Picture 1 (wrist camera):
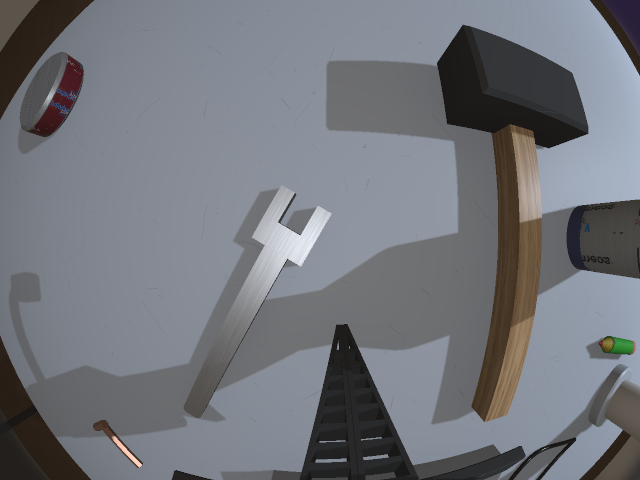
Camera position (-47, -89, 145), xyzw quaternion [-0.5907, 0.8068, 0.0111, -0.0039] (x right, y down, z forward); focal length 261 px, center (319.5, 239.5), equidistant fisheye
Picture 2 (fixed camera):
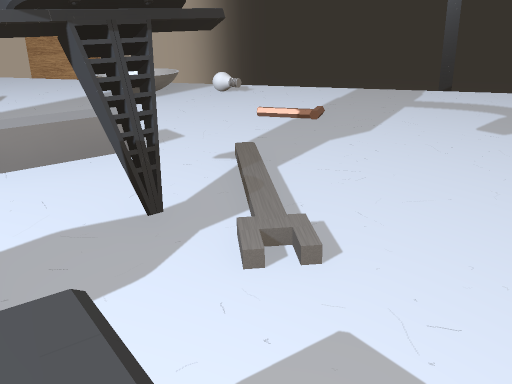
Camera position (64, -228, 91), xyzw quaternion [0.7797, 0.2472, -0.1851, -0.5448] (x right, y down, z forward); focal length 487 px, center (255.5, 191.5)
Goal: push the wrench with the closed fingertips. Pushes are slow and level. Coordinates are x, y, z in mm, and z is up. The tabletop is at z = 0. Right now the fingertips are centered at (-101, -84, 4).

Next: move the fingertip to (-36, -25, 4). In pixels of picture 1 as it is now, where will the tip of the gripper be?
(209, 249)

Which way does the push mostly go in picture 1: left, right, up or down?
left

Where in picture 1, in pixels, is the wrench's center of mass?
(241, 316)

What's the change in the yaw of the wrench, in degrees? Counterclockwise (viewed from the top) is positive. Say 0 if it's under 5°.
28
